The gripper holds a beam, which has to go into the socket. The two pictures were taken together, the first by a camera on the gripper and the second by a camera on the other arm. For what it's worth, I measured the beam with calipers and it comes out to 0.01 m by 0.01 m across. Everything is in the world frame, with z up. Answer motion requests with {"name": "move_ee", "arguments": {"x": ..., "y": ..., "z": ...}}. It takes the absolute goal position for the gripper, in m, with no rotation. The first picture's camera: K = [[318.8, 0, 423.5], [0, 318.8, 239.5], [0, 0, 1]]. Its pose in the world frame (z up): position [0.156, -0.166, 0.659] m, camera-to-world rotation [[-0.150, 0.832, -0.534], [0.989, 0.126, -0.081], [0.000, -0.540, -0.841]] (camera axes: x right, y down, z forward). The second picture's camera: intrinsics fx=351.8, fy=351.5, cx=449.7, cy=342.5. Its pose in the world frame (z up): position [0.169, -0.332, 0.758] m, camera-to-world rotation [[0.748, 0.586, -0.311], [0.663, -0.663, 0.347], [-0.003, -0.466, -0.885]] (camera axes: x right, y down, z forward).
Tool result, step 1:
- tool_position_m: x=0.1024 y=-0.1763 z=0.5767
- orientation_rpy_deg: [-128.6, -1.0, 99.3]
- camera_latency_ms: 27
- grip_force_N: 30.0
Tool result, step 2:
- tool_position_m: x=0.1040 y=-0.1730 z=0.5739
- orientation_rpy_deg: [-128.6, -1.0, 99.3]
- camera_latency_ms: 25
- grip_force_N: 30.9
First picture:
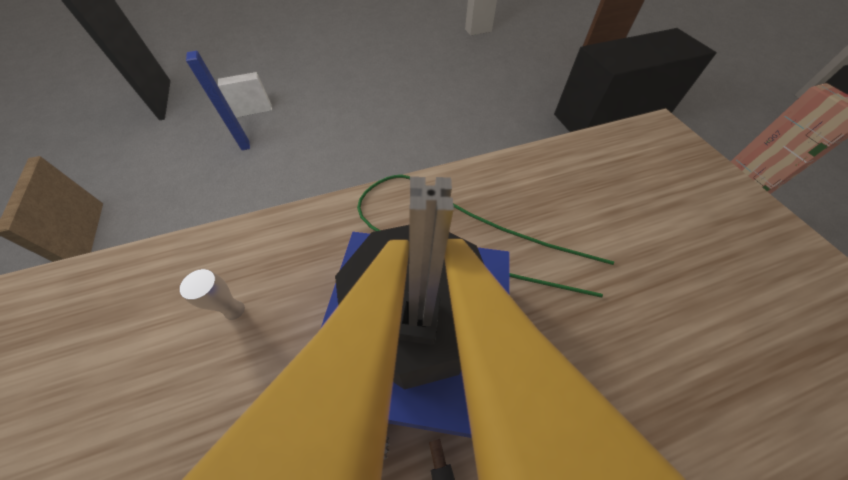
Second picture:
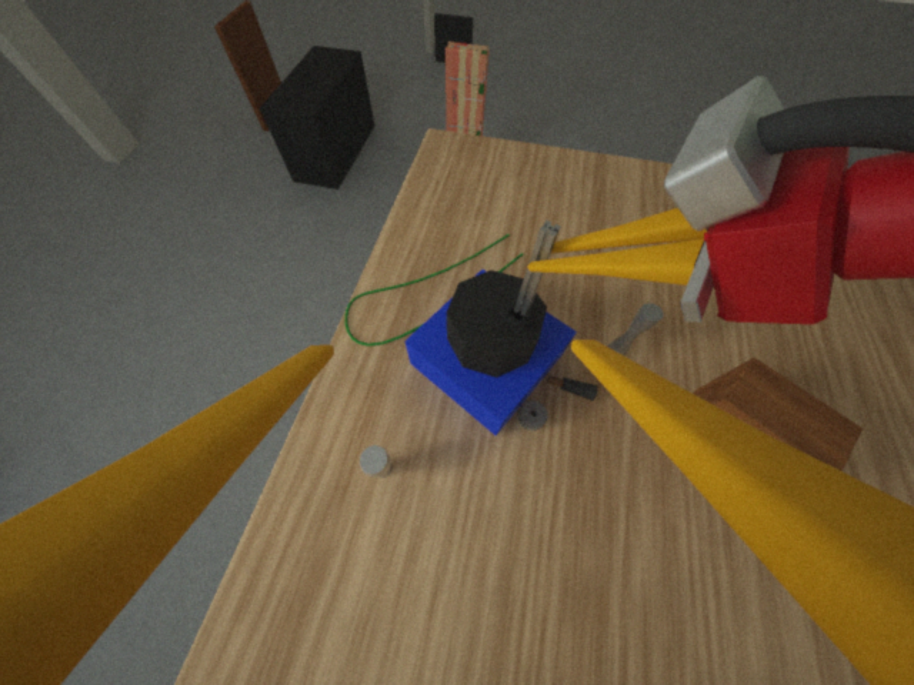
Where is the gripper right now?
x=0.1040 y=-0.1730 z=0.5739
